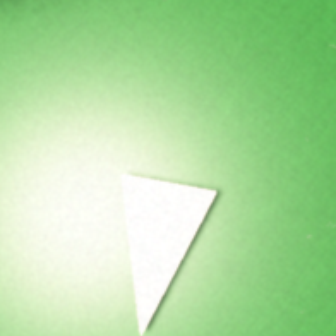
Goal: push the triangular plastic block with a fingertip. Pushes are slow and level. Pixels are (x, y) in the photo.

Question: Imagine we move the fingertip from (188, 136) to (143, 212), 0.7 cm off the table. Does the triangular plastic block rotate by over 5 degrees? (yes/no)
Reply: yes
